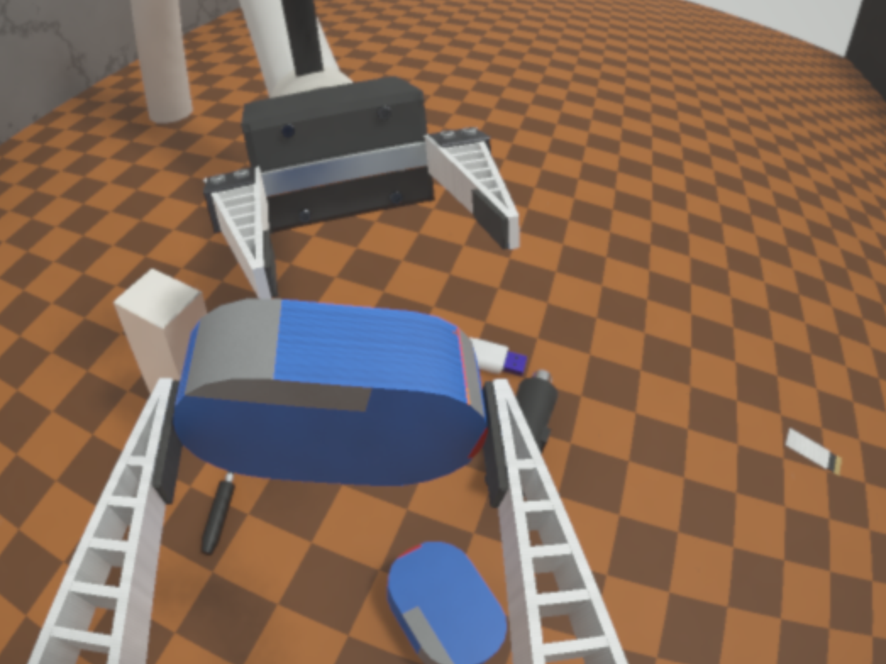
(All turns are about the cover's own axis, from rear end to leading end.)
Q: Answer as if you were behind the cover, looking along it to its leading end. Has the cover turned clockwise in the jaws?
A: yes
